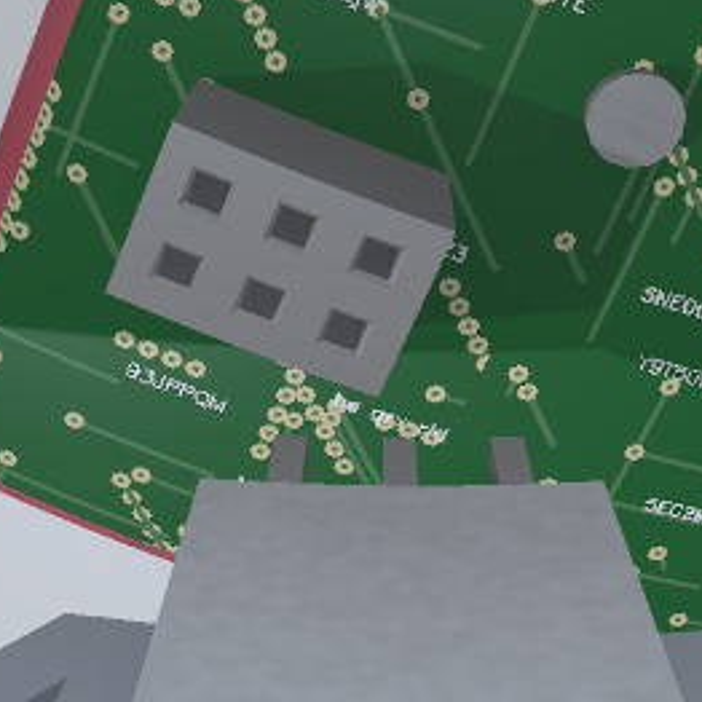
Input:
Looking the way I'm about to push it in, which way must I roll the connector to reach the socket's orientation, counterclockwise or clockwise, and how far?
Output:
Clockwise, 21.2°.
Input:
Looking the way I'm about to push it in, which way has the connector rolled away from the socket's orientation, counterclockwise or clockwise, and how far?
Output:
Counterclockwise, 21.2°.
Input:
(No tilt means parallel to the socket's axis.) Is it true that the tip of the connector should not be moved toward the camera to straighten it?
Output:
No
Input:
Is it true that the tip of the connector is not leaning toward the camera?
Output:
Yes
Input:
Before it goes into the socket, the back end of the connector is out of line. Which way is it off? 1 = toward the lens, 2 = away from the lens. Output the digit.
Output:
1
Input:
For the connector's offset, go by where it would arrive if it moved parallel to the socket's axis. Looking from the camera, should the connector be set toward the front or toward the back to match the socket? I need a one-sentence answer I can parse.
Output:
It should be set toward the front.
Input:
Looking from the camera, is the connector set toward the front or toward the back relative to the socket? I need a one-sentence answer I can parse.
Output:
It is set toward the back.
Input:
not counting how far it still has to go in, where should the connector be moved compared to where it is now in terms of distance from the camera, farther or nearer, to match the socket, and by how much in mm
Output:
nearer, 6.1 mm
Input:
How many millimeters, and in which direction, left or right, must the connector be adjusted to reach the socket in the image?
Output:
7.4 mm, left
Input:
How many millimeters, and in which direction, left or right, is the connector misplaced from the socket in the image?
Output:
7.4 mm, right
